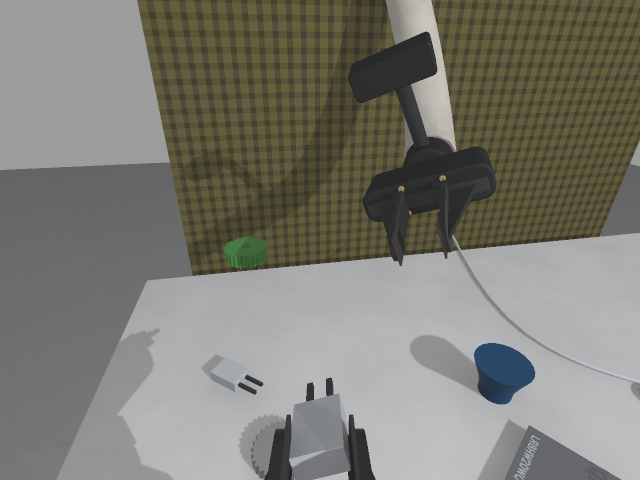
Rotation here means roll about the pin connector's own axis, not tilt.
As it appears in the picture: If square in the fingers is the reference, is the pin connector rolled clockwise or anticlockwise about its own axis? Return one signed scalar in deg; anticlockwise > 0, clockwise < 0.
16

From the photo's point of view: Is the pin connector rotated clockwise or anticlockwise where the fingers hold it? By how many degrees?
16° anticlockwise

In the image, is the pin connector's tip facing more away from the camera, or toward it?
away

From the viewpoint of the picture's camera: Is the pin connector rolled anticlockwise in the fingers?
yes
